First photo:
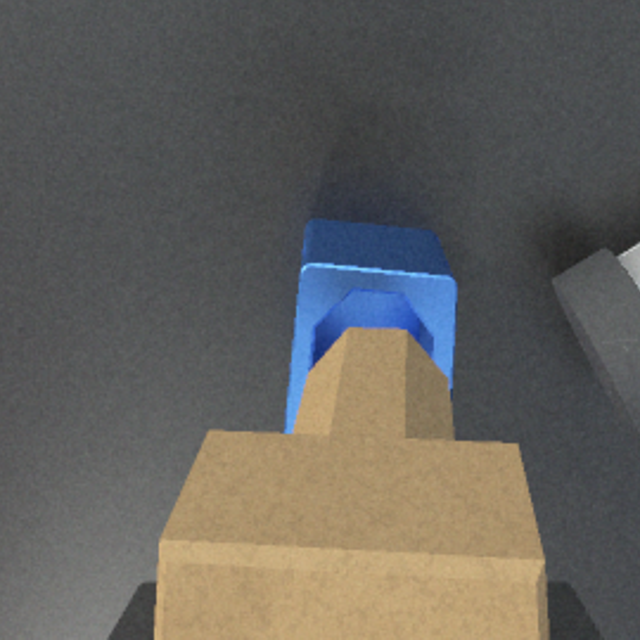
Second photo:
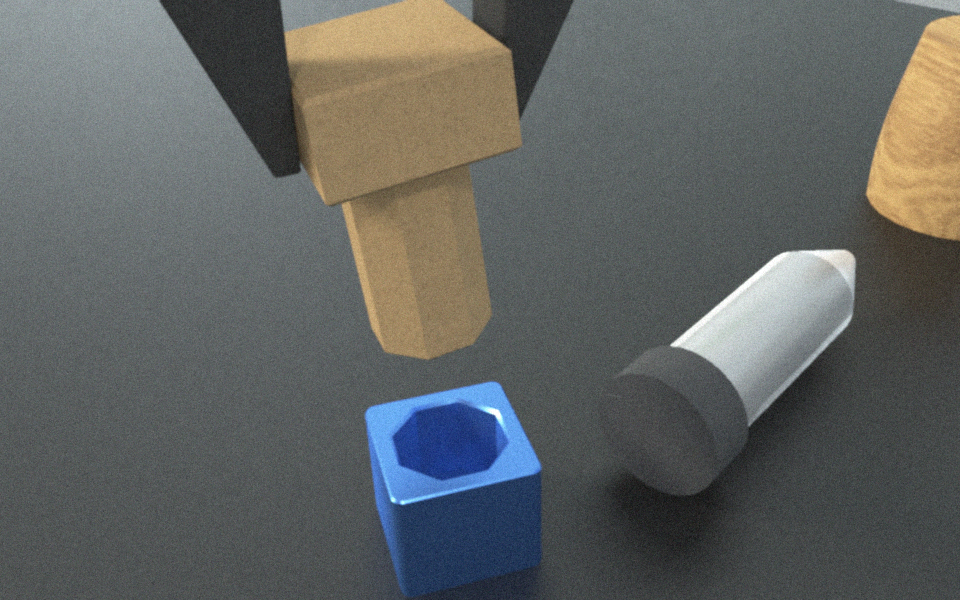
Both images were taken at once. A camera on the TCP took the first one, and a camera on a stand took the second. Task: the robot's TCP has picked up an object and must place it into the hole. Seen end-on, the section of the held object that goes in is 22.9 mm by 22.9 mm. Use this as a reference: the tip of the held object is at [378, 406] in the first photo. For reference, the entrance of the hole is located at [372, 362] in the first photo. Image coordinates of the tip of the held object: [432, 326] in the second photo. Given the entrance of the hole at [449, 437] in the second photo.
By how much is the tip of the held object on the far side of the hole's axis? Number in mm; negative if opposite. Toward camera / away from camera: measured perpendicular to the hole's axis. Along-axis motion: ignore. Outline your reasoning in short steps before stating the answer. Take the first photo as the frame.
The first photo: leading end at [378, 406], hole at [372, 362]
The second photo: leading end at [432, 326], hole at [449, 437]
Let g be the gap along the axis, d the offset away from the first photo's camera, and s the offset to the right in the first photo
s ≈ 0.1 mm
In the first photo it looks 5.6 mm out along the axis: 0.41 g + 0.91 d = 5.6
In the second photo it looks 22.7 mm out along the axis: 0.75 g - 0.6 d + 0.27 s = 22.7
Solving: g = 25.8 mm, d = -5.5 mm
Final answer: -5.5
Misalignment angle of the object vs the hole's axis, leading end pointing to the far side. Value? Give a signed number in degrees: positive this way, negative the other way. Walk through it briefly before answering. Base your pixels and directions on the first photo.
Leading end at [378, 406]
30 mm back along its center line: [368, 543]
If it were straight, that would be at [393, 546]
The difference has a component of 5.6 px to the near side
At about 9.99 px/mm, that's 5.6 / 9.99 = 0.6 mm
Its rear end leans asin(0.6 / 30) = 1° that way, so its leading end points to the far side
Final answer: 1
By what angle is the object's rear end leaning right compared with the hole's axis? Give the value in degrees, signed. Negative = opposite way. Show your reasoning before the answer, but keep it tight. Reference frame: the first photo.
Leading end at [378, 406]
30 mm back along its center line: [368, 543]
If it were straight, that would be at [393, 546]
The difference has a component of 24.8 px left
At about 8.18 px/mm, that's 24.8 / 8.18 = 3.0 mm
Its rear end leans asin(3.0 / 30) = 6° that way, so its leading end points right
Final answer: -6
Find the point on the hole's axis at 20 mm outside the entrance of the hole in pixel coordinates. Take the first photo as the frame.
[379, 423]
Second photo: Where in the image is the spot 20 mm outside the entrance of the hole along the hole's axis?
[445, 362]
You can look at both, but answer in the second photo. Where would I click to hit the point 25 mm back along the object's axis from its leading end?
[411, 221]
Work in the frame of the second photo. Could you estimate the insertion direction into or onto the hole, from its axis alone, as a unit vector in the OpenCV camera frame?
[0.03, 0.84, 0.55]
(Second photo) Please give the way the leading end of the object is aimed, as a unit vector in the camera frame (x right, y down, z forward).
[0.13, 0.81, 0.57]
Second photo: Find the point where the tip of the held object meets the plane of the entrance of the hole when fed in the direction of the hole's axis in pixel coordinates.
[439, 423]
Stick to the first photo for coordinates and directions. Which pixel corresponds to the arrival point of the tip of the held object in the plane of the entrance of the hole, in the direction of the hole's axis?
[370, 331]
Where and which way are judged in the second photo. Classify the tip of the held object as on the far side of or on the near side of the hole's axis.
far side
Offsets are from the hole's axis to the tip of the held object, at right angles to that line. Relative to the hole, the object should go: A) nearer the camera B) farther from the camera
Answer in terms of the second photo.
A
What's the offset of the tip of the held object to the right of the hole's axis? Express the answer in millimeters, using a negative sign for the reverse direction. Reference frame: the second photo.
-2.0
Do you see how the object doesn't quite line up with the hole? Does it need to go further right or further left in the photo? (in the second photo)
It needs to go further right.
